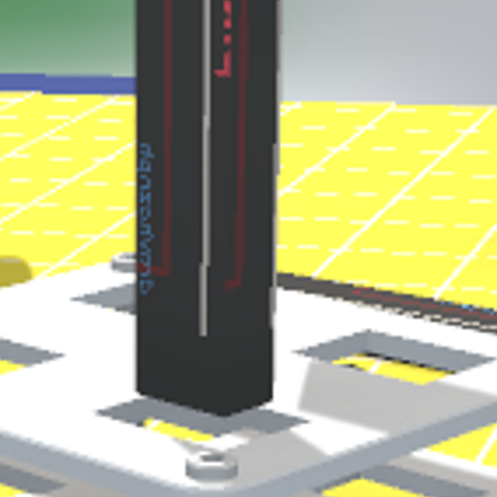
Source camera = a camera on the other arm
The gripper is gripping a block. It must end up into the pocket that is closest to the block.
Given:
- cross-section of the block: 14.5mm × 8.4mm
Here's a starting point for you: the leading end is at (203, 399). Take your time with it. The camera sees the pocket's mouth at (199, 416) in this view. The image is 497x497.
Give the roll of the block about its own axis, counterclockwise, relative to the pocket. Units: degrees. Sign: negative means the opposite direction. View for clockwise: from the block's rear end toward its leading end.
0.0
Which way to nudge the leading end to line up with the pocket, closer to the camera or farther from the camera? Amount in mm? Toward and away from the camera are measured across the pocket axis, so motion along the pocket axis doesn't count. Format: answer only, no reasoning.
Closer, 1.1 mm
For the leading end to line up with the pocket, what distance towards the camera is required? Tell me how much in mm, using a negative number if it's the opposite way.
+1.1
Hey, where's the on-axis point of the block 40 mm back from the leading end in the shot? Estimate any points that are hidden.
(207, 54)
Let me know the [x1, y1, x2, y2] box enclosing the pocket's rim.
[90, 385, 312, 450]
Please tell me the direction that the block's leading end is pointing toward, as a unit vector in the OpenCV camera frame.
[0.05, 0.91, 0.41]
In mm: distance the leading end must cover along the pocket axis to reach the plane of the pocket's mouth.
1.8 mm
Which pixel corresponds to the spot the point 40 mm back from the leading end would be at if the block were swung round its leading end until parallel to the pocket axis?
(208, 54)
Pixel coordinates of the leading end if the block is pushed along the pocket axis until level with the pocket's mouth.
(203, 413)
